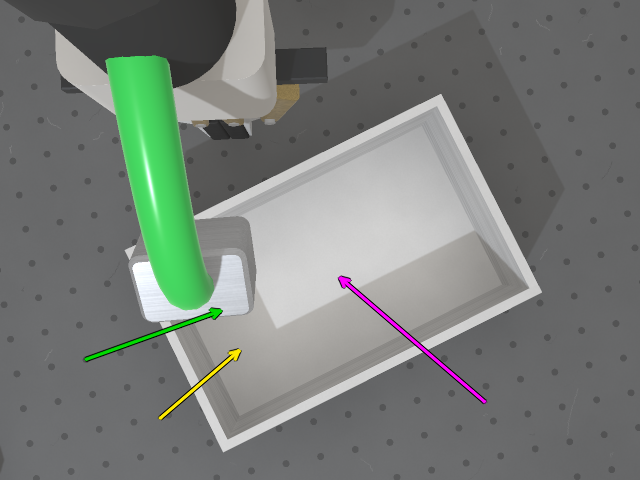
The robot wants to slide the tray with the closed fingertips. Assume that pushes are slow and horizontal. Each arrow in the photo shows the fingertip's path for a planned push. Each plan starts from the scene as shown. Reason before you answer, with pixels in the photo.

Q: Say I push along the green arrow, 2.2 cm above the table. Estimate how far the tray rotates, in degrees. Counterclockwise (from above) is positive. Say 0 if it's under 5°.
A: Center of mass: (331, 270)
Path: (86, 359) to (220, 311)
The line of the push goes through the center of mass.
That leaves almost no lever to turn it.
Answer: 0

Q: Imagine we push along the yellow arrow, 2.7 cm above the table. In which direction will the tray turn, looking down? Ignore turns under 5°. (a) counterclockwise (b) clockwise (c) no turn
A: Center of mass: (331, 270)
Path: (160, 417) to (238, 350)
The line of the push goes through the center of mass.
That leaves almost no lever to turn it.
Answer: c
